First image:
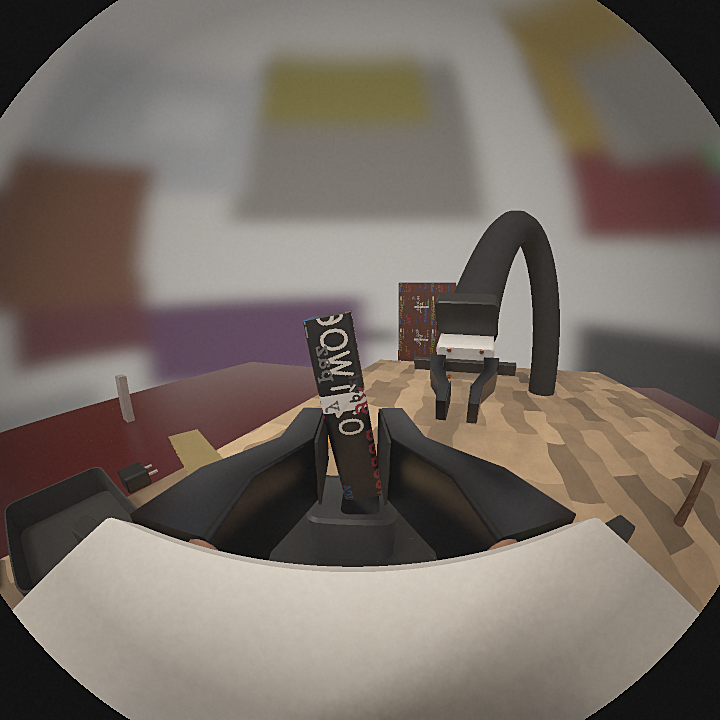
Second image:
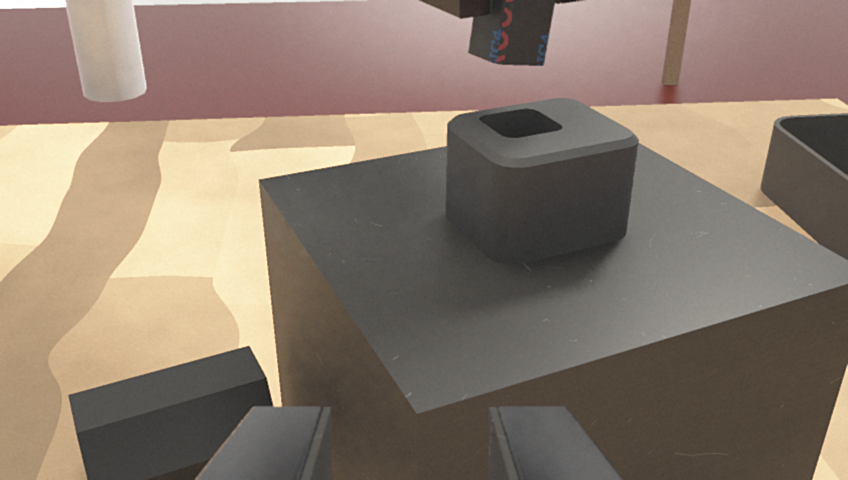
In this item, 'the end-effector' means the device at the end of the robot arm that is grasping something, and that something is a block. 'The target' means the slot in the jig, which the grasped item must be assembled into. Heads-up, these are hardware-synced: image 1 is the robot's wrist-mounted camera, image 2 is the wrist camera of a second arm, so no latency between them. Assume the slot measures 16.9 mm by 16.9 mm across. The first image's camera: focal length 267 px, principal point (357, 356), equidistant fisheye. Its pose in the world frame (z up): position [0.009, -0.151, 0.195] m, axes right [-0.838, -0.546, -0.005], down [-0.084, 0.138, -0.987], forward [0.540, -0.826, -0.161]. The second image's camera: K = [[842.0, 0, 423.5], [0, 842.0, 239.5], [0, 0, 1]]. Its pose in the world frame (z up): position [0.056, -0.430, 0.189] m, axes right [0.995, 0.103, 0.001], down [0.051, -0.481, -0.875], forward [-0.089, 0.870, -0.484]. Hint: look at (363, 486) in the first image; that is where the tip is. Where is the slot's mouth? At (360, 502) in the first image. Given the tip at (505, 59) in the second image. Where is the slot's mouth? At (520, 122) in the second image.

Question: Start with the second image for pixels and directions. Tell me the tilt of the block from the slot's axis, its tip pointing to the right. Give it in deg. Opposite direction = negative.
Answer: -6.3

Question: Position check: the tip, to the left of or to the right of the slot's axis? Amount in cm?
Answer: 0.4 cm left

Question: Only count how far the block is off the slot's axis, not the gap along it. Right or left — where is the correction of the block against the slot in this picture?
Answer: Right

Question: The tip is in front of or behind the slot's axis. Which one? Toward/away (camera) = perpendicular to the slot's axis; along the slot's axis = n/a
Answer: Behind

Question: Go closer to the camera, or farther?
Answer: Closer.

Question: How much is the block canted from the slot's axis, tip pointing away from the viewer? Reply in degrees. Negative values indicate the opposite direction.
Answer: -7.9

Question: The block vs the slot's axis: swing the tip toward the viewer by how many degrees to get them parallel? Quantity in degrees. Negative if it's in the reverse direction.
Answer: -7.9

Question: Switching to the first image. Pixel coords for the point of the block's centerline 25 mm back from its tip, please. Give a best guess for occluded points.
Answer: (351, 434)

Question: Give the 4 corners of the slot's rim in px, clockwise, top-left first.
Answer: (343, 490), (378, 491), (379, 514), (339, 513)

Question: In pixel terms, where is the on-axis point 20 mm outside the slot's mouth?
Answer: (360, 466)

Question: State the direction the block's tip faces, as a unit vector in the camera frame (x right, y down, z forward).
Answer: [0.17, 0.96, 0.21]

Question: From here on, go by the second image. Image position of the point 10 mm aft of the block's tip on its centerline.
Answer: (512, 17)

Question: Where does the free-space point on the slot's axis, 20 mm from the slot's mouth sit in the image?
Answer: (525, 43)

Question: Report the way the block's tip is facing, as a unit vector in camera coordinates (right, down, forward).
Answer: [-0.12, 0.92, 0.37]

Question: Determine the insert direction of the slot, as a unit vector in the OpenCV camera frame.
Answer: [0.00, 0.87, 0.48]

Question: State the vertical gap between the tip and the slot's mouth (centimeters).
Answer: 1.4

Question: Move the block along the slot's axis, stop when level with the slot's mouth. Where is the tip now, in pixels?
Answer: (502, 115)

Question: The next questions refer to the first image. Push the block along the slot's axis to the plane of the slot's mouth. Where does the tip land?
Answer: (362, 511)
